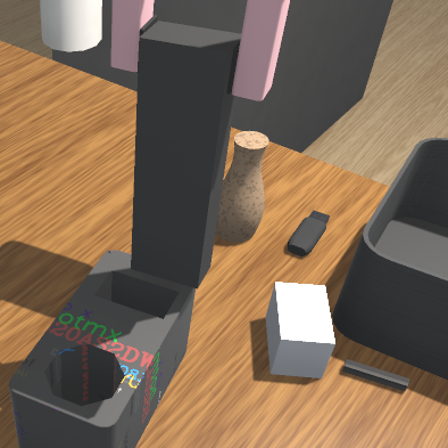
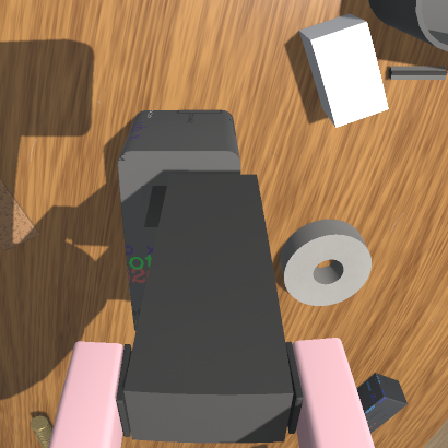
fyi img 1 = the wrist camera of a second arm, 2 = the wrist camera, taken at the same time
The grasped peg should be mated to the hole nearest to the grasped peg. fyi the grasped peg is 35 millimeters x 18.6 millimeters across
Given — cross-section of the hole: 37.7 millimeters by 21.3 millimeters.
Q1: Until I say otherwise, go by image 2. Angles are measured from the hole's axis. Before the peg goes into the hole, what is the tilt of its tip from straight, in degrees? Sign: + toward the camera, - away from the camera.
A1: -2°
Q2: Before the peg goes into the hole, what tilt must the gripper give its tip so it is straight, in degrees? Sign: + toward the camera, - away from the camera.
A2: +2°
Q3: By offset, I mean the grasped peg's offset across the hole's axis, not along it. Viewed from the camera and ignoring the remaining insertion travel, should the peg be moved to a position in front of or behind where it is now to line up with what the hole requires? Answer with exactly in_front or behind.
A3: behind
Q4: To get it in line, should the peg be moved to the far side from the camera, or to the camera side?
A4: To the far side from the camera, 12.9 mm.
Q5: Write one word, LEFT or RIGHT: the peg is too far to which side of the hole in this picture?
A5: RIGHT
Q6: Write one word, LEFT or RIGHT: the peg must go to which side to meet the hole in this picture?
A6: LEFT
